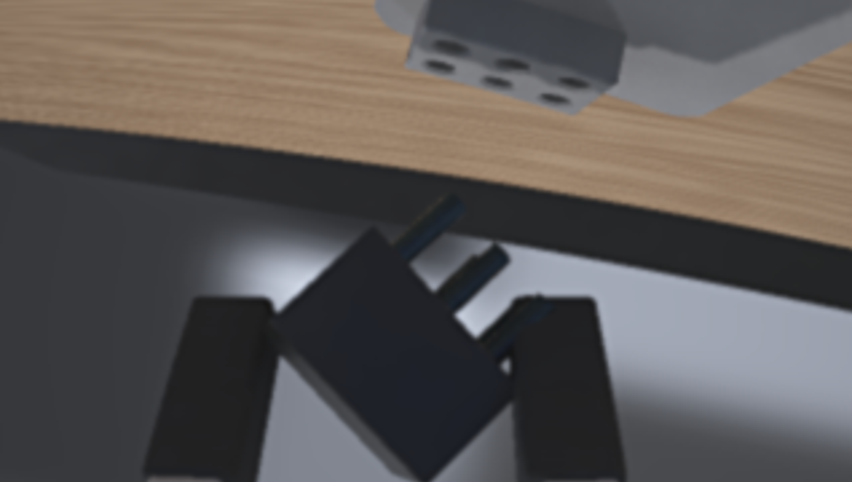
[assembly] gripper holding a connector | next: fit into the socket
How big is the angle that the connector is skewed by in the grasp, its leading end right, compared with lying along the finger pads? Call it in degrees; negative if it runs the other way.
44
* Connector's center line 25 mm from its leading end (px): (344, 398)
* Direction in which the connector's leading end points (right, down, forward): [0.70, -0.67, 0.24]
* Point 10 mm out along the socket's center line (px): (488, 149)
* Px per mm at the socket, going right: 7.9
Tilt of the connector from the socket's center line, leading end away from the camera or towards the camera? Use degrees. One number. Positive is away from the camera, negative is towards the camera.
15
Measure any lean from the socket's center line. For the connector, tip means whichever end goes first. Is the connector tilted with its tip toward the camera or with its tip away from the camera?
It's tilted 15° with its tip away from the camera.
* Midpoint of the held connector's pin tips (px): (491, 258)
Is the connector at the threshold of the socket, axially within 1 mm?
No
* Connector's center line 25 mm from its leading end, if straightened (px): (445, 456)
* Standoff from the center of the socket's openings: 2.33 cm
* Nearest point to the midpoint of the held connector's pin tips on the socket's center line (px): (465, 251)
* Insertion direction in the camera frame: [0.22, -0.97, 0.04]
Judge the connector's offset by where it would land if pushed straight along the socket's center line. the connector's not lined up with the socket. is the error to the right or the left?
to the right
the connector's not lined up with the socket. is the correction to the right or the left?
to the left
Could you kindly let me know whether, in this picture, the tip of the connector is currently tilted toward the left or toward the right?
The tip is tilted toward the right.
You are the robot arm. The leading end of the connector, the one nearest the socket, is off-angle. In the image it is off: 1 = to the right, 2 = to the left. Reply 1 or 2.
1
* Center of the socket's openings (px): (505, 75)
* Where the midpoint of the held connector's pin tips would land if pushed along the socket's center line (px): (530, 83)
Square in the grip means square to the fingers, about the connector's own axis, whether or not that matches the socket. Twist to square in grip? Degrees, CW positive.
-21°
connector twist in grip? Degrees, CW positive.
+21°
